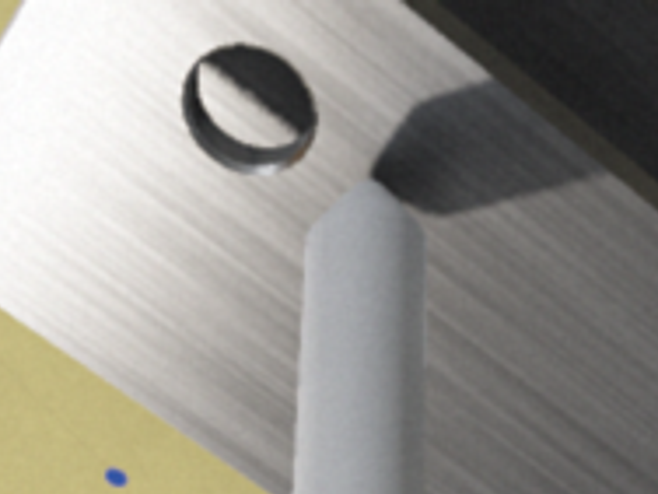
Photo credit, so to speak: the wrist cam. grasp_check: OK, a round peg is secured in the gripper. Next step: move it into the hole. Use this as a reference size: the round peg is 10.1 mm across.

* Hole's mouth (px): (248, 111)
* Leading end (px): (367, 194)
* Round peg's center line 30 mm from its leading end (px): (359, 480)
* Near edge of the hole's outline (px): (270, 56)
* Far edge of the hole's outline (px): (228, 162)
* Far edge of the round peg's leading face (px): (361, 206)
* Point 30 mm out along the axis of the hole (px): (144, 326)
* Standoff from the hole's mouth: 2 mm
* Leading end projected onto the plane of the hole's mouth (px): (372, 182)
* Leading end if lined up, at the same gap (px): (243, 122)

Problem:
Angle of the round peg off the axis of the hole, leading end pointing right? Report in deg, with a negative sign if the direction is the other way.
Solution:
-14.8

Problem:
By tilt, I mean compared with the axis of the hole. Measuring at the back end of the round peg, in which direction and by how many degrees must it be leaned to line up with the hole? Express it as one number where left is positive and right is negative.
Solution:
+14.8°

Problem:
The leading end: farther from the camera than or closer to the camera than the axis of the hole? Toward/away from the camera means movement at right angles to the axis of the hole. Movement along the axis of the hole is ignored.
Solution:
Farther

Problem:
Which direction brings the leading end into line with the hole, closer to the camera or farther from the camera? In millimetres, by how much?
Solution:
Closer, 1 mm

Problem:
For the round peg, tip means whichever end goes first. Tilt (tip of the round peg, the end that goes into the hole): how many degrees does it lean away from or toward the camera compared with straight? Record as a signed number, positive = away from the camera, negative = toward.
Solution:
-6.5°

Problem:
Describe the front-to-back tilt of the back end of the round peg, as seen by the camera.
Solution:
Leaning away from the camera
